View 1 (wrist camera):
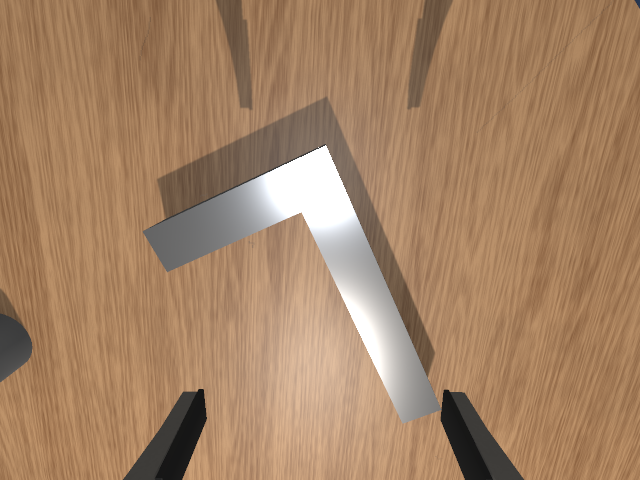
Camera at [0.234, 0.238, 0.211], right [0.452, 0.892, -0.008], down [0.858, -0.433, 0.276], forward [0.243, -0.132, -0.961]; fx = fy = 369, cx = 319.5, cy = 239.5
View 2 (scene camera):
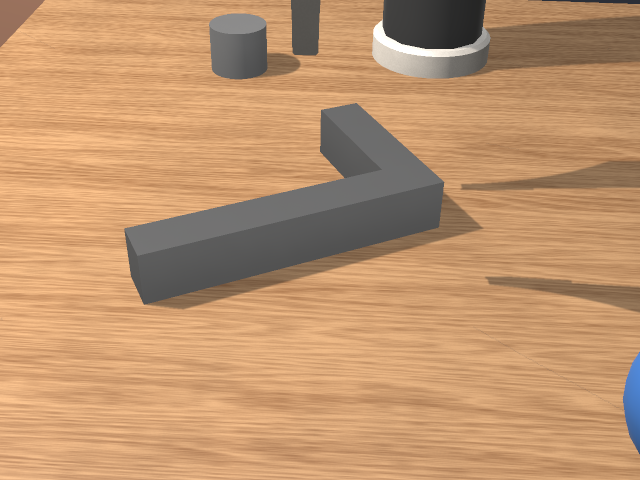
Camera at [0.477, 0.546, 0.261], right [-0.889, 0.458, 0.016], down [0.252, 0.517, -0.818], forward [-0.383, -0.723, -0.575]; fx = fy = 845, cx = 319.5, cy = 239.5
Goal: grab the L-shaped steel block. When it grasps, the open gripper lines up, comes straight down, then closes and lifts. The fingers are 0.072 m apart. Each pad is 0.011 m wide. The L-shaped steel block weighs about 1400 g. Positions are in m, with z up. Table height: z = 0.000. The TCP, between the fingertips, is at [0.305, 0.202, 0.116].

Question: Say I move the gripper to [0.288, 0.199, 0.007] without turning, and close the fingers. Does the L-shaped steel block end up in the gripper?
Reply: No.

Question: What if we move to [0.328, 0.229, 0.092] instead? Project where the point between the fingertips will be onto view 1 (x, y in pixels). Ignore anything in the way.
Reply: [414, 380]

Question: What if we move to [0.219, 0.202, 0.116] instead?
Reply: [167, 145]

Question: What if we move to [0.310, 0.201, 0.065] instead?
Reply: [326, 334]

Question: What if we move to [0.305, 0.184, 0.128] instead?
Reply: [266, 457]

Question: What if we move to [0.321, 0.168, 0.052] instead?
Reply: [275, 363]

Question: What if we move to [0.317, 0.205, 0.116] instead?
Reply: [349, 431]

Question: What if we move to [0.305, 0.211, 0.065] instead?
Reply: [339, 314]
